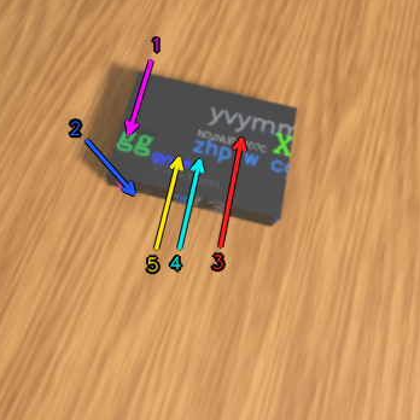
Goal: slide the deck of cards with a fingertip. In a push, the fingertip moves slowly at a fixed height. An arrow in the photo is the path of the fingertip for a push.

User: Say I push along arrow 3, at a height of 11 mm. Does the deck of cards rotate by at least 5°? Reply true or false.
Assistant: true
